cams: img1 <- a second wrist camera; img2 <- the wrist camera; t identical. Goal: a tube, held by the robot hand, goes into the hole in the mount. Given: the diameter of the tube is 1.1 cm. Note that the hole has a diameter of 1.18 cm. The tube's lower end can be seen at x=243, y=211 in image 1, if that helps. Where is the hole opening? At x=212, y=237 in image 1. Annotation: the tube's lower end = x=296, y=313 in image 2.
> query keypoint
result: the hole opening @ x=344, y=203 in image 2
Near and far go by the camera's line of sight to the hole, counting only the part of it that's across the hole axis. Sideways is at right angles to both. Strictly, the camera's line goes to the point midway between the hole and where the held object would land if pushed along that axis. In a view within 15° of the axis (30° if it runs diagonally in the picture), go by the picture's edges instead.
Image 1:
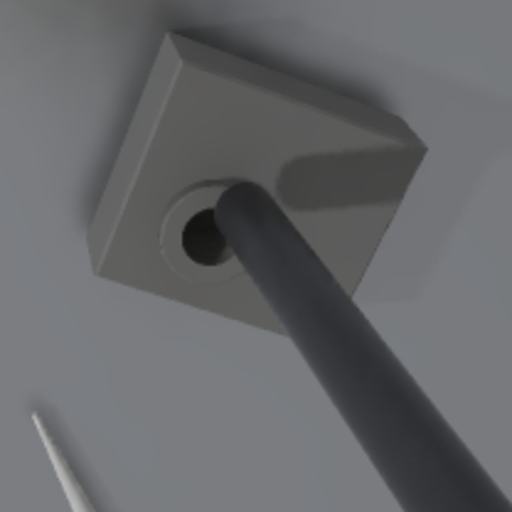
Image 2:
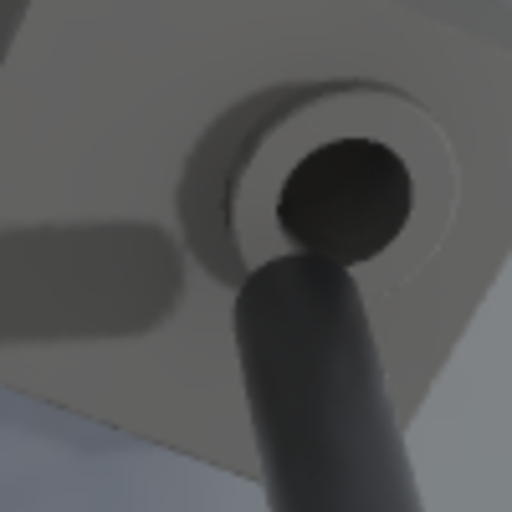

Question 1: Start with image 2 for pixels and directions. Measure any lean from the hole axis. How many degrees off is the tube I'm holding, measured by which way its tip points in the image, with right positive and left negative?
4°
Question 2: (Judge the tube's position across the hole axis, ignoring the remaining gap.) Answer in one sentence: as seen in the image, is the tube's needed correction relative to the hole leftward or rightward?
Its needed correction is rightward.
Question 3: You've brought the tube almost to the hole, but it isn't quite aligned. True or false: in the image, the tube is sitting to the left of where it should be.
True
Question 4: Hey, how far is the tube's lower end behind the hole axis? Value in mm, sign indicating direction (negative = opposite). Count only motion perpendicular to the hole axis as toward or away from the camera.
4
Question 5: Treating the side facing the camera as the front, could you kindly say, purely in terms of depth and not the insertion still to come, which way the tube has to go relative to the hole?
Toward the front
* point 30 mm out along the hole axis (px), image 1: x=238, y=302
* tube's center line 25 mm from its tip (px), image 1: x=281, y=263
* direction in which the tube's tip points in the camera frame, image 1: [-0.14, -0.55, 0.83]
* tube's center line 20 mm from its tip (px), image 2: x=318, y=400
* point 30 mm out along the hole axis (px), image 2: x=415, y=327
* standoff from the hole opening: 7 mm
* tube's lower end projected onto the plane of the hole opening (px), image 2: x=283, y=285
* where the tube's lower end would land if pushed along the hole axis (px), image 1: x=237, y=198
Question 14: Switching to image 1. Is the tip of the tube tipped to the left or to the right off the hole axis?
left
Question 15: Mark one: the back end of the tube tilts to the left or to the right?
right
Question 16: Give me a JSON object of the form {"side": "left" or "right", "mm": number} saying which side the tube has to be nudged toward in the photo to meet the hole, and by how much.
{"side": "left", "mm": 7}
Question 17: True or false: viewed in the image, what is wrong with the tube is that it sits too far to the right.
True
